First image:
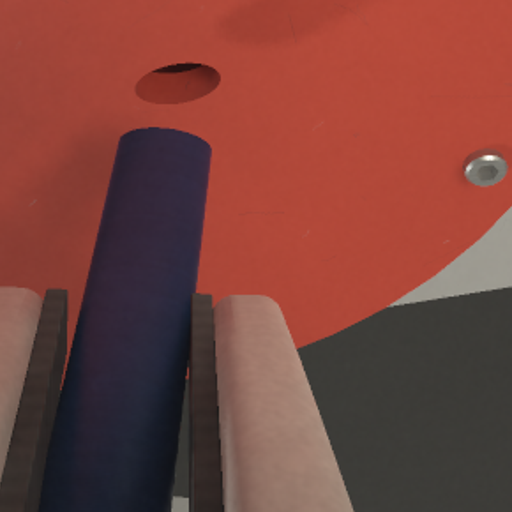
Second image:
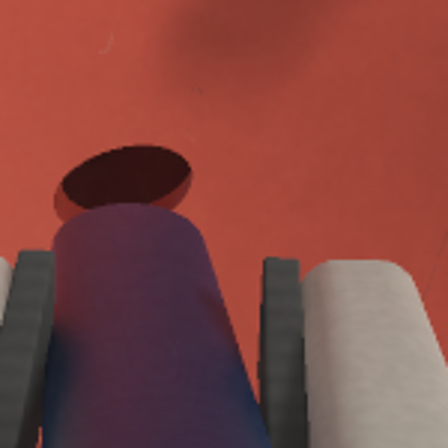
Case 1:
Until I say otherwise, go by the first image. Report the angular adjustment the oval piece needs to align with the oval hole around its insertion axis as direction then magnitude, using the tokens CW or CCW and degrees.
CCW 17
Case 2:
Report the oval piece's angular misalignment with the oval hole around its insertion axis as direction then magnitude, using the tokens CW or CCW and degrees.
CW 17
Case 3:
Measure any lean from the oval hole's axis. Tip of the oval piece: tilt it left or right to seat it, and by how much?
Left by 5°
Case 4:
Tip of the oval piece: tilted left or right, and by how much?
Right by 5°
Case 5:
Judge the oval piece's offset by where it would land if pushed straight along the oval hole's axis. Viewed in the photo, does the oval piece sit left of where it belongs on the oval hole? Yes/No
Yes
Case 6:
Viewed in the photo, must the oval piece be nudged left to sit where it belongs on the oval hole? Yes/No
No
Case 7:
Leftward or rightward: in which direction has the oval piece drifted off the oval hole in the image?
Leftward
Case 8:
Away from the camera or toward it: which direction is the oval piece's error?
Toward the camera.
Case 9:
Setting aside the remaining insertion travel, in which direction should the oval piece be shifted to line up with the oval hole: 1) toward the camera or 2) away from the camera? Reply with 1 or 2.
2
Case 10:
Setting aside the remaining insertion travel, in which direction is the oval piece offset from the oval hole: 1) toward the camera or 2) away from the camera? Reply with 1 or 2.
1
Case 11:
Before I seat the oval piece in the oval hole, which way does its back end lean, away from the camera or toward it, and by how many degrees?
Away from the camera, by 2 degrees.
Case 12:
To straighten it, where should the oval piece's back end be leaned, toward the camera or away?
It should be leaned toward the camera.
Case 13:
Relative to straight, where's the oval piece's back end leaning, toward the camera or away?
It's leaning away from the camera.
